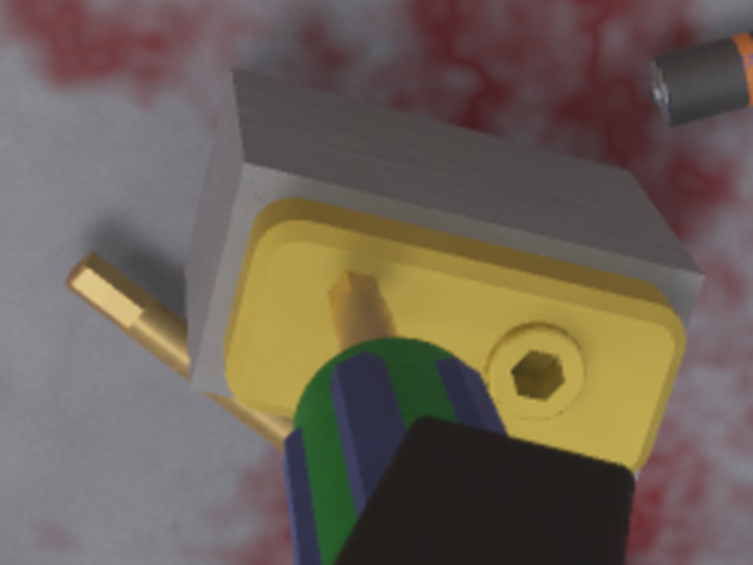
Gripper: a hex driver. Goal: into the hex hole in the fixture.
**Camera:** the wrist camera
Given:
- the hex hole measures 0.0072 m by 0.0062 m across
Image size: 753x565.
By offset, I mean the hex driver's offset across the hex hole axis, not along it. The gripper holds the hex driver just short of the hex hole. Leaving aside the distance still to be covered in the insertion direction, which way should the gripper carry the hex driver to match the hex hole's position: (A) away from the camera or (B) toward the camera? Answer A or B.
A
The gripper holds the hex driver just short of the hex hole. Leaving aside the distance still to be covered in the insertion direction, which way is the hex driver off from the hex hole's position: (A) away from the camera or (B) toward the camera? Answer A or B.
B
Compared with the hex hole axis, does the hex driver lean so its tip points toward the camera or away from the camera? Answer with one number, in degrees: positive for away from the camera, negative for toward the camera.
6
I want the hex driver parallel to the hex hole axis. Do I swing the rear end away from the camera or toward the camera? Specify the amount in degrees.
away, 6°
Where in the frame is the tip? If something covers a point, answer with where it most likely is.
(355, 296)
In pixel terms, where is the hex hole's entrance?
(538, 375)
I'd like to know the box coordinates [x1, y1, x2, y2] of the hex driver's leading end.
[331, 274, 378, 318]
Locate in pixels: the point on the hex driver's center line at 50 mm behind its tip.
(389, 416)
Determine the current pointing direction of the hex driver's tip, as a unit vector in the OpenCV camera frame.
[-0.23, -0.33, 0.92]
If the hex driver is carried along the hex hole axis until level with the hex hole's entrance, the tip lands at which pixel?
(353, 290)
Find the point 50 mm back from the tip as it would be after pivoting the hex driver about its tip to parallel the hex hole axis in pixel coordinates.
(399, 468)
